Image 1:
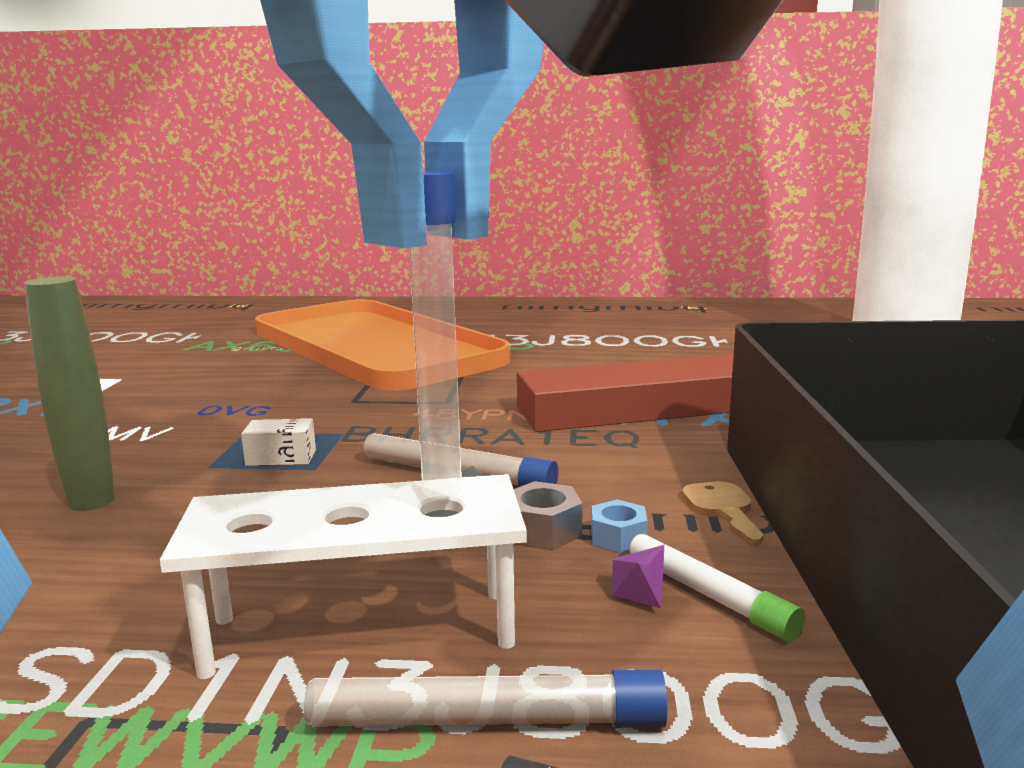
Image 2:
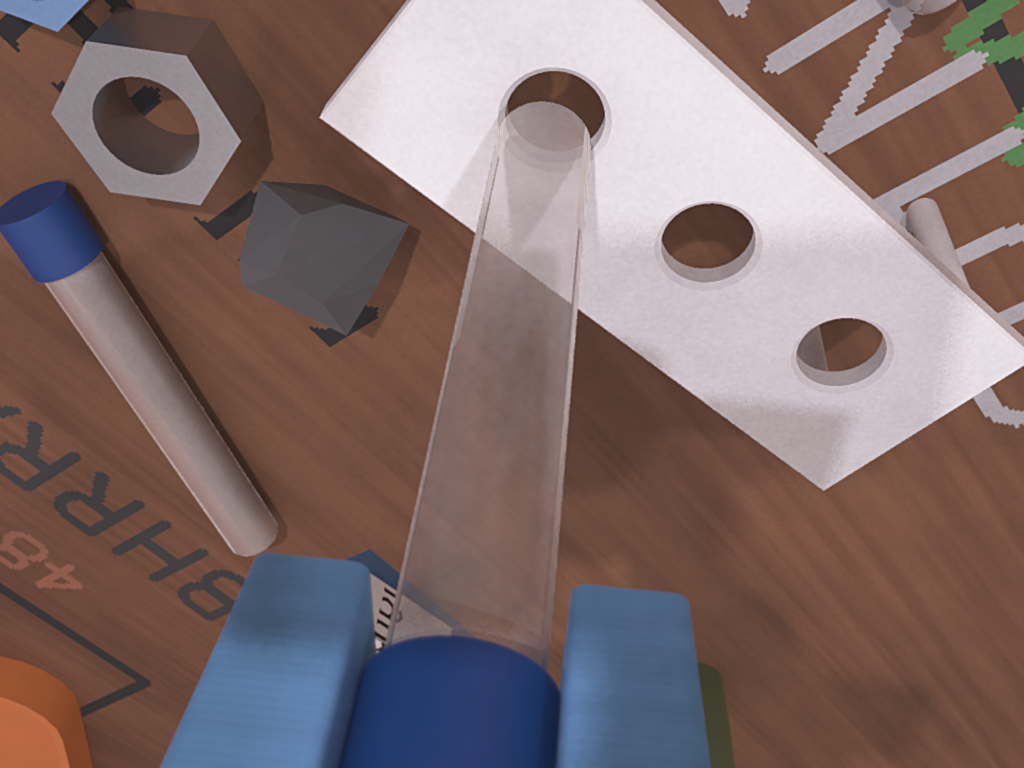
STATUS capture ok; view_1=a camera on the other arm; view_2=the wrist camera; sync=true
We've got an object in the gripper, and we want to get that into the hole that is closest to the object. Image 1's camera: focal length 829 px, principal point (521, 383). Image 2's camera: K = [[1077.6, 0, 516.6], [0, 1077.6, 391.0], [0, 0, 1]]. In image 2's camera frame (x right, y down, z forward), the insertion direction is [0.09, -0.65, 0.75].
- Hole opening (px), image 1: (441, 506)
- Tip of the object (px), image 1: (442, 491)
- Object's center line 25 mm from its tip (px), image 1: (438, 409)
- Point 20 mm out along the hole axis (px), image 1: (438, 441)
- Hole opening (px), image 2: (554, 121)
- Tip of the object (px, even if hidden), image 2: (543, 141)
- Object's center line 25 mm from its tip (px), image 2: (526, 259)
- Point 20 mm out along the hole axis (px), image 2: (543, 207)
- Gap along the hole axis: 4.3 mm
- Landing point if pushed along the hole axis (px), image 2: (546, 124)
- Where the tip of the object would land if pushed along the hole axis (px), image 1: (442, 504)
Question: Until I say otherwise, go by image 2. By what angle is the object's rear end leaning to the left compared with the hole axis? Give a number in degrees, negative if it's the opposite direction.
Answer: 0
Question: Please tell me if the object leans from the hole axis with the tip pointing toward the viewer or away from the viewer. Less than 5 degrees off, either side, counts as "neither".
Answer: neither
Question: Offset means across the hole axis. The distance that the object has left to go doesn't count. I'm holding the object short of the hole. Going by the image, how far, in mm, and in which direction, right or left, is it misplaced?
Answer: 0.9 mm, left
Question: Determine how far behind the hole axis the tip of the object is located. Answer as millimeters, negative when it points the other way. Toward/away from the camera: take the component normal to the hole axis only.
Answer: +0.5
